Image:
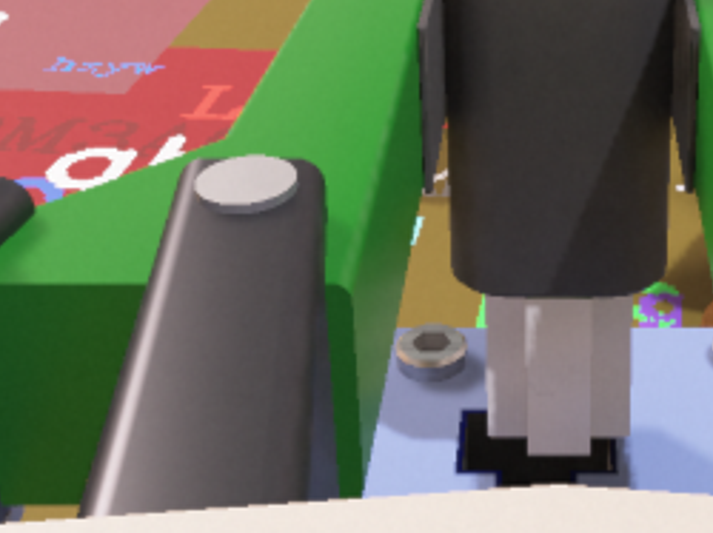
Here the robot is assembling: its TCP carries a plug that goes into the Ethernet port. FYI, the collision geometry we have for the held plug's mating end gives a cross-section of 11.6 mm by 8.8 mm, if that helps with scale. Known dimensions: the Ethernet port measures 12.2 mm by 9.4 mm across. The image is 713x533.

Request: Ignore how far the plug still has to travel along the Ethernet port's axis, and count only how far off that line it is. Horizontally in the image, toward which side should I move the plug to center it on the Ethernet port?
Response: The left.

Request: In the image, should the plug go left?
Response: Yes

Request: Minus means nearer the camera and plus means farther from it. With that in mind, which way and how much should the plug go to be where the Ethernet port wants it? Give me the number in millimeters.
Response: -1 mm

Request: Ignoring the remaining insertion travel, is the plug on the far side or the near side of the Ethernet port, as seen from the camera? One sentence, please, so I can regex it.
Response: It is on the far side.

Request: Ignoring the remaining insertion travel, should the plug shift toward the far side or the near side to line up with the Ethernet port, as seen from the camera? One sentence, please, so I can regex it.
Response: It should shift toward the near side.
